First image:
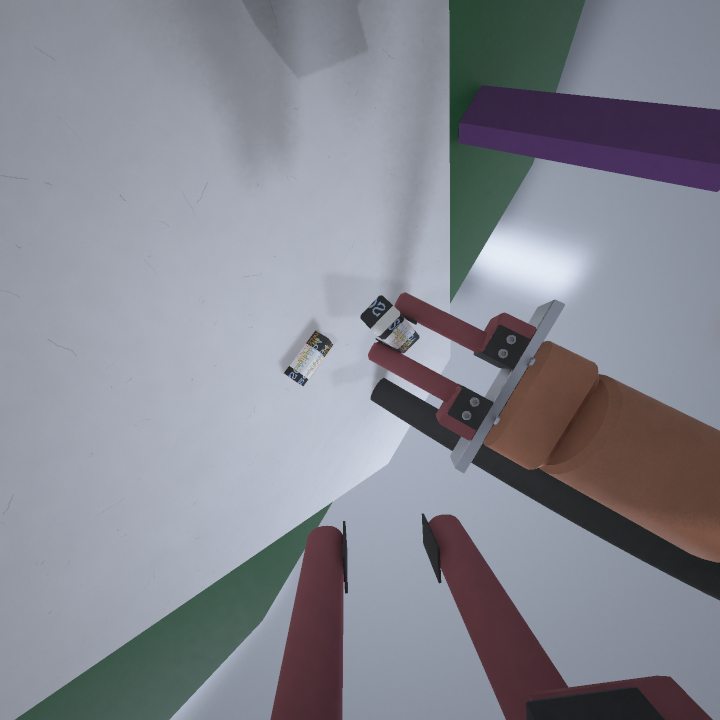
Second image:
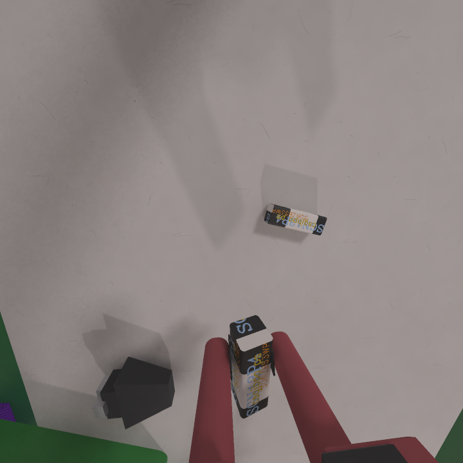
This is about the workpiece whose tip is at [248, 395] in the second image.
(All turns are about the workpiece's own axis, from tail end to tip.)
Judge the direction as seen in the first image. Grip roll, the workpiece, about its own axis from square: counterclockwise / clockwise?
Clockwise
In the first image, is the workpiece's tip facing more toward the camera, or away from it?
Toward
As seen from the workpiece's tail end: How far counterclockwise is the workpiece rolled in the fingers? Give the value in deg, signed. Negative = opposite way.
17
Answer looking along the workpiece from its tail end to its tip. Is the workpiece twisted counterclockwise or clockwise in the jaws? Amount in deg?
Counterclockwise, 17°
